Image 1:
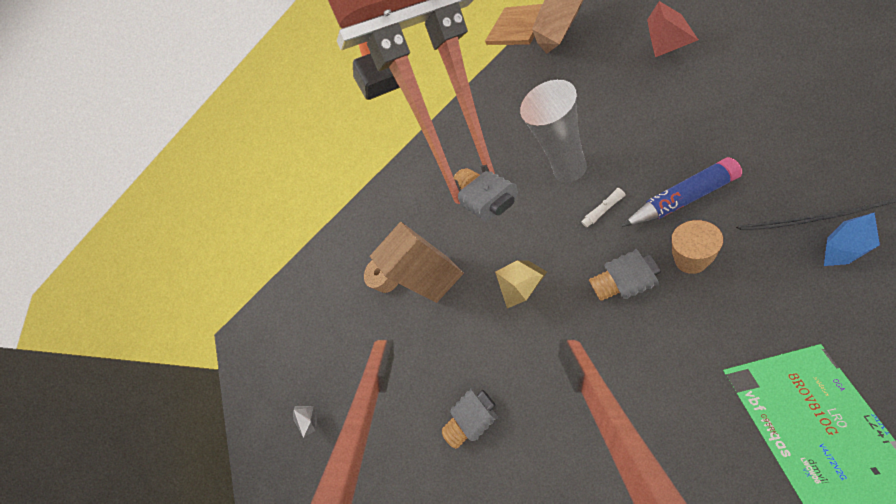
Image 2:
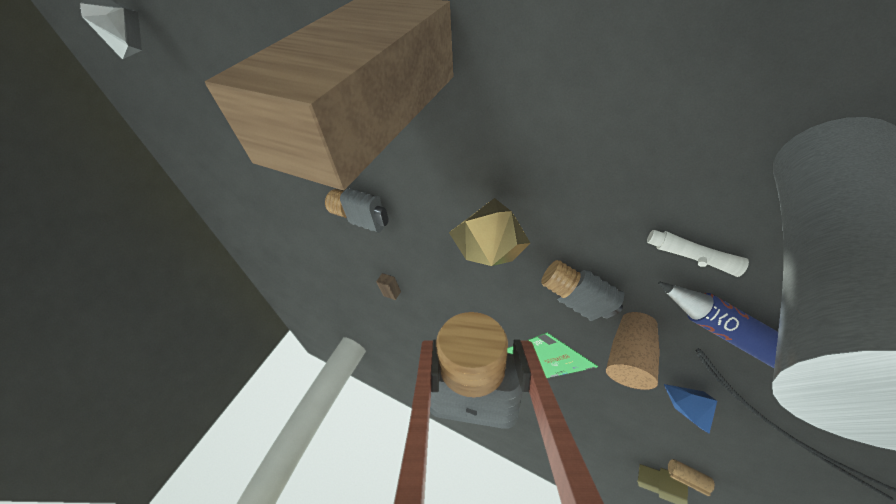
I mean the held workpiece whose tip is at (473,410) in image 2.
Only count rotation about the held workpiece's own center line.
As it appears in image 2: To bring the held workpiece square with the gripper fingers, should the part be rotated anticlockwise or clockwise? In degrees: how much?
anticlockwise, 10°

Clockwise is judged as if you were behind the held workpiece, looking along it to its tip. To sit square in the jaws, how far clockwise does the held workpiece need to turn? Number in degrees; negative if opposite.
-10

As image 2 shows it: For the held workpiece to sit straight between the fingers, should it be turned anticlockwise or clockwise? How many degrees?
anticlockwise, 10°

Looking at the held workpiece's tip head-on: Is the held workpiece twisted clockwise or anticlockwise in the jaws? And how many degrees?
anticlockwise, 10°
